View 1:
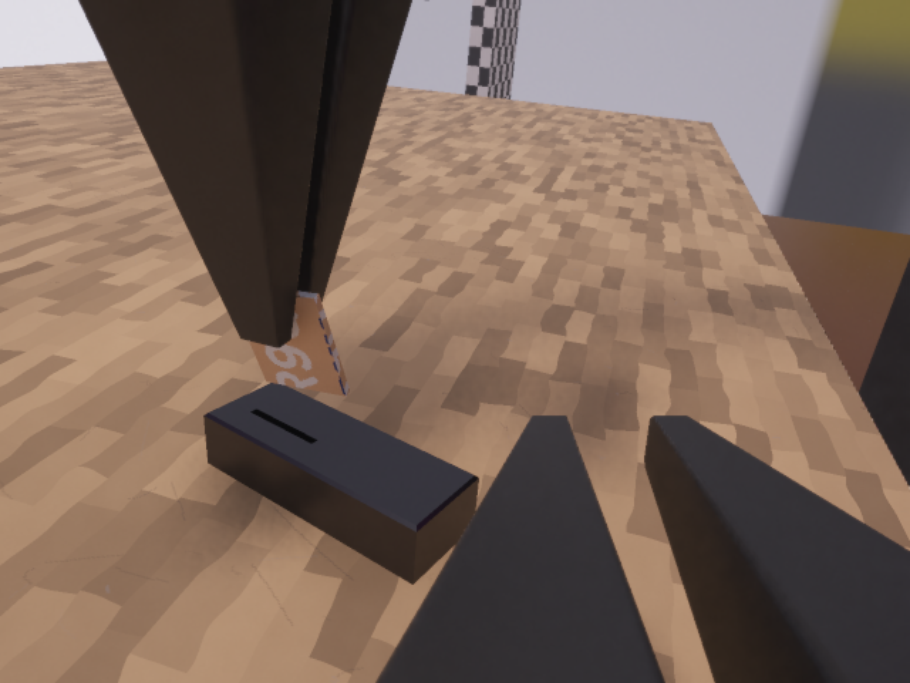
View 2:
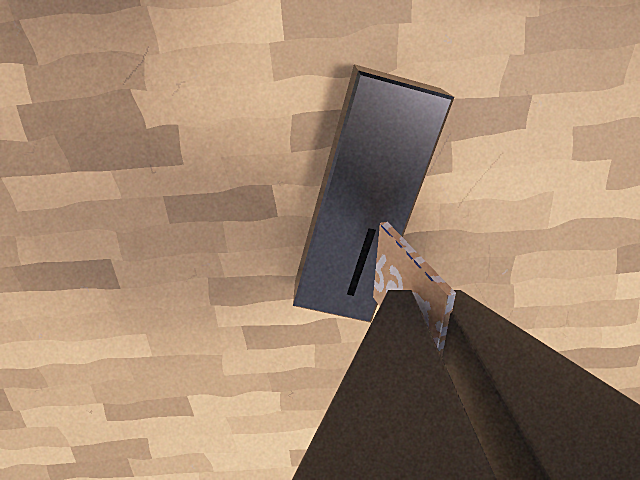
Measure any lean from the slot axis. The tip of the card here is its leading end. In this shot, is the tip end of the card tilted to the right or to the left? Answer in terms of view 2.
It's tilted to the left.
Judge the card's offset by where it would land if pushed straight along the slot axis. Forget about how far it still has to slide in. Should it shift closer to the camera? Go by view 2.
No
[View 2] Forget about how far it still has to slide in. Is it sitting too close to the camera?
Yes
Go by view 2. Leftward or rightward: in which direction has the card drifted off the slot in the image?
Rightward
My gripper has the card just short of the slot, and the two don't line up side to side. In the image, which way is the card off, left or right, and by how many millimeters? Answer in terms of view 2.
Right, 5.4 mm
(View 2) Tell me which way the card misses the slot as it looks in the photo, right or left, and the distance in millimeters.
Right, 5.4 millimeters
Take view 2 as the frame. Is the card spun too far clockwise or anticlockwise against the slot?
anticlockwise
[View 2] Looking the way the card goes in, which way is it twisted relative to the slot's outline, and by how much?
Counterclockwise, 14°
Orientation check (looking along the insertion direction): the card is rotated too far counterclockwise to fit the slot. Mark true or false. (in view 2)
True
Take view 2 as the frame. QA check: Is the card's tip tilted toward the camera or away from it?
The tip is tilted 10° toward the camera.
